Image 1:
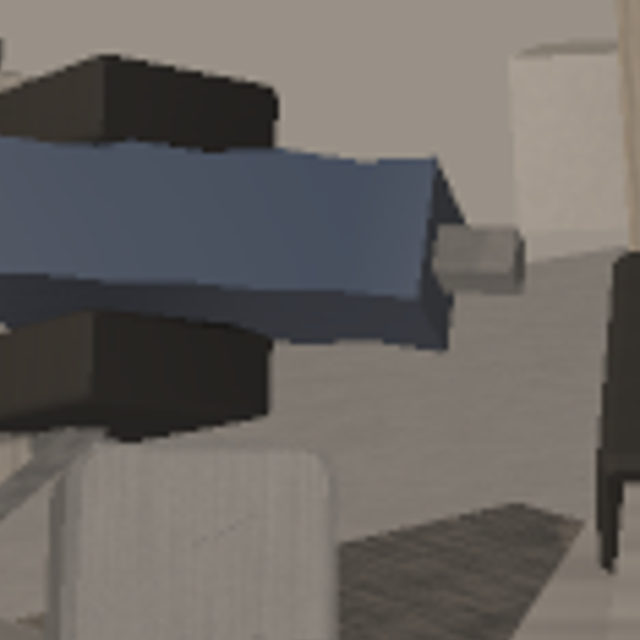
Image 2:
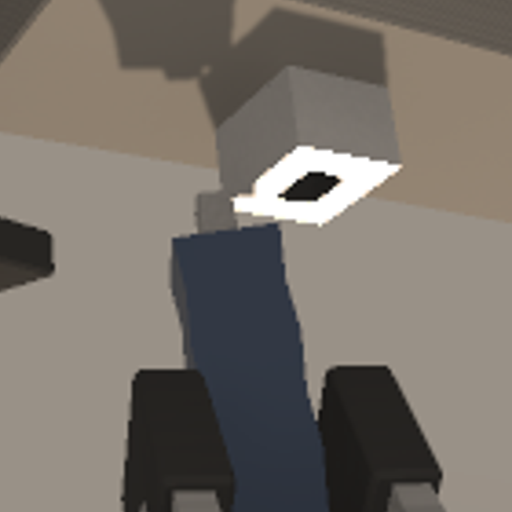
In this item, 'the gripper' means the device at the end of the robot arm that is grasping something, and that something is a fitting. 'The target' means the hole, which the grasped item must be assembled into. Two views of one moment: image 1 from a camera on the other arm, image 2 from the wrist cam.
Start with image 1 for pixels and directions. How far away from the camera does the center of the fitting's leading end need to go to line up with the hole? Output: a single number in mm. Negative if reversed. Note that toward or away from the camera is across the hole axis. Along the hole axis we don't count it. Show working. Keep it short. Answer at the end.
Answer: Image 1: tip at x=519, y=261, hole at x=530, y=134
Image 2: tip at x=212, y=201, hole at x=311, y=187
Let g be the gap along the axis, d the offset away from image 1's camera, and s the offset downward in image 1
s ≈ 8.0 mm
In image 1 it looks 1.0 mm out along the axis: 0.98 g - 0.17 d = 1.0
In image 2 it looks -8.8 mm across the axis (right is positive): 0.5 d - 0.87 s = -8.8
Solving: g = 0.4 mm, d = -3.7 mm
So: 3.7
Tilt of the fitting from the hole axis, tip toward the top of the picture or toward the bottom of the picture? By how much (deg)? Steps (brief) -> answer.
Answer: Tip at x=519, y=261
30 mm back along its center line: x=52, y=235
If it were straight, that would be at x=53, y=281
The difference has a component of 46.2 px toward the top of the picture
At about 15.82 px/mm, that's 46.2 / 15.82 = 2.9 mm
Its tail end leans asin(2.9 / 30) = 6° that way, so its tip points toward the bottom of the picture
So: down, 6°
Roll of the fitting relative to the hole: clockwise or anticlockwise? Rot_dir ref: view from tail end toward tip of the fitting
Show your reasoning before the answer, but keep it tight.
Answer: Across its tip, its midline runs from x=517, y=285 to x=522, y=237
Matched to the hole, that would run from x=519, y=286 to x=520, y=236
So it's rolled about 28° anticlockwise
So: anticlockwise
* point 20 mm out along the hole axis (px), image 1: x=226, y=148
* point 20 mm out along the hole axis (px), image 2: x=337, y=406
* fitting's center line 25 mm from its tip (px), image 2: x=262, y=478
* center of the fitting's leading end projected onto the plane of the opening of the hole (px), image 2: x=212, y=197
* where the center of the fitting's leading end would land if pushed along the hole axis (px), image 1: x=525, y=261
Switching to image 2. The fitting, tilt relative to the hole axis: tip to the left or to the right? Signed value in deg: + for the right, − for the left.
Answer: -5
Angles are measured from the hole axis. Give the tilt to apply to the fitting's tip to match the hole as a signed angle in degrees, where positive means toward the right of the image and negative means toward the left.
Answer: +5°
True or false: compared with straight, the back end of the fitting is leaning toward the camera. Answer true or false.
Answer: false
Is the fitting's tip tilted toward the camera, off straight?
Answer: Yes.
